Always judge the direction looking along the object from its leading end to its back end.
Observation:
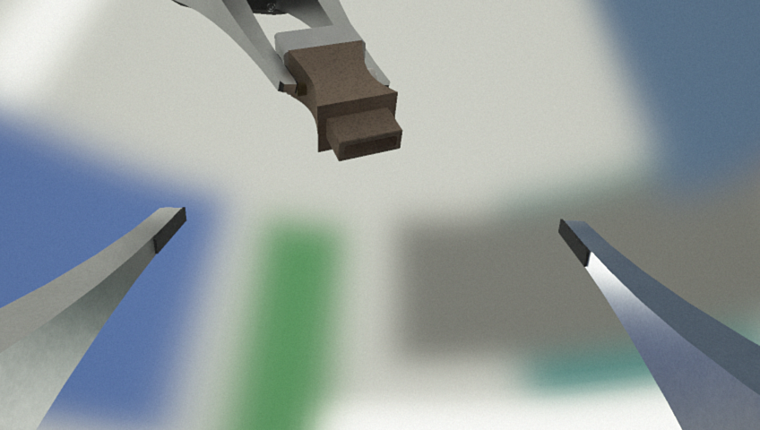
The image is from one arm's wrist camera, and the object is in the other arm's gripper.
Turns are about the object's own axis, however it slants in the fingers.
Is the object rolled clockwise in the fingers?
no
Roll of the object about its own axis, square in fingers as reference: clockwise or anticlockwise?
anticlockwise
